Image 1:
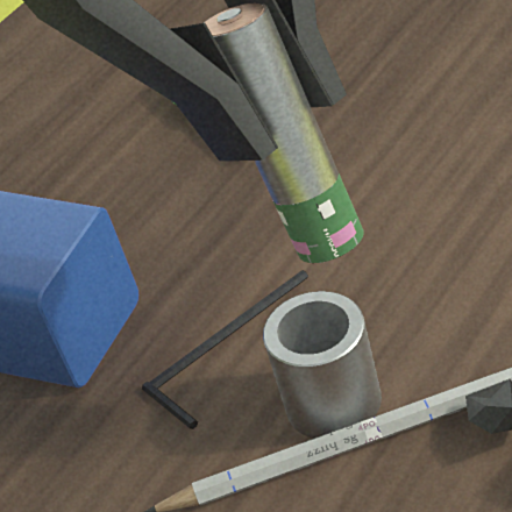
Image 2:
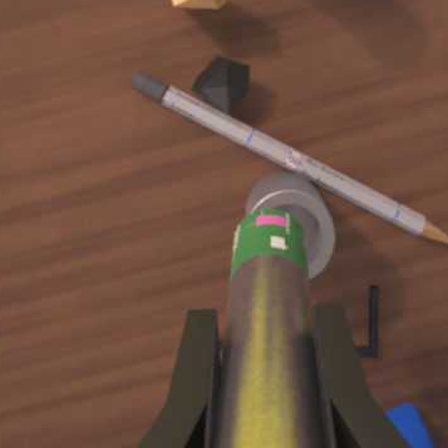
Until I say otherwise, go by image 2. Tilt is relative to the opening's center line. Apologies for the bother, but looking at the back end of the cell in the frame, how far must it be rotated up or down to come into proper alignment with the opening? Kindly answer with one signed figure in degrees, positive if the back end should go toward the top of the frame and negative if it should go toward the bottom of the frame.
+19°
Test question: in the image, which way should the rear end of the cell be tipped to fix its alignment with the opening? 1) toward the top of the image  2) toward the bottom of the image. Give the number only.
1
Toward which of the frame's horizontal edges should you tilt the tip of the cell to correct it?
Toward the bottom edge
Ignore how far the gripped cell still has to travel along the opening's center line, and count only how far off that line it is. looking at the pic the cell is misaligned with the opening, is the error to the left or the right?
to the left
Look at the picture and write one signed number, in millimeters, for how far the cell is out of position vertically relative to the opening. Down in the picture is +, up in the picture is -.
-8 mm
